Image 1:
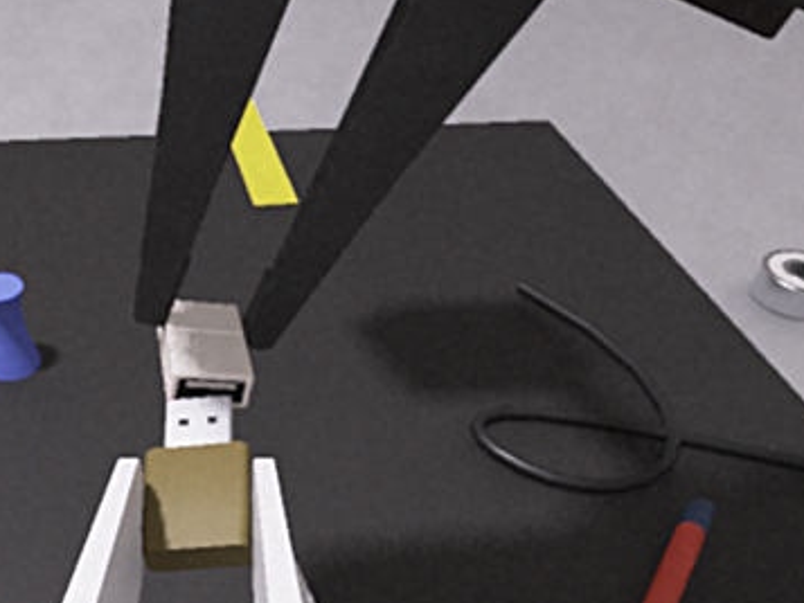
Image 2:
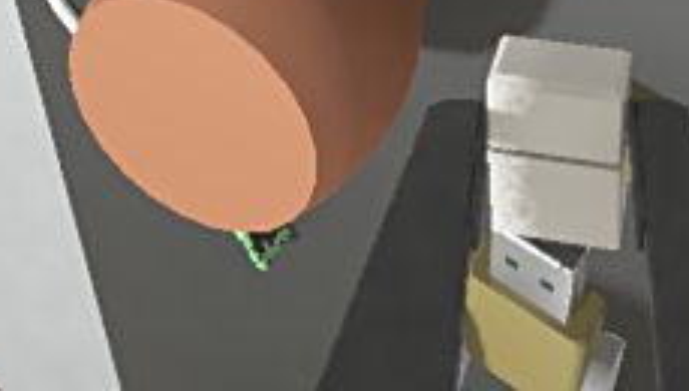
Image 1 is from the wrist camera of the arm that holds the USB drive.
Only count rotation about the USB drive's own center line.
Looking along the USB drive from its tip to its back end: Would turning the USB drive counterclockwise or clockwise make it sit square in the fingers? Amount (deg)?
counterclockwise, 8.2 degrees
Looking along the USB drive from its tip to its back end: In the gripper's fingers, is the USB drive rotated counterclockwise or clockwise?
clockwise
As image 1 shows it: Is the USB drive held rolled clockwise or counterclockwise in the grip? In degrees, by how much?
counterclockwise, 8.2 degrees
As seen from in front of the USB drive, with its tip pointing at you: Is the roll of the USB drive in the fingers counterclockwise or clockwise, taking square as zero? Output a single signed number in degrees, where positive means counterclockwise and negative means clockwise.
-8.2
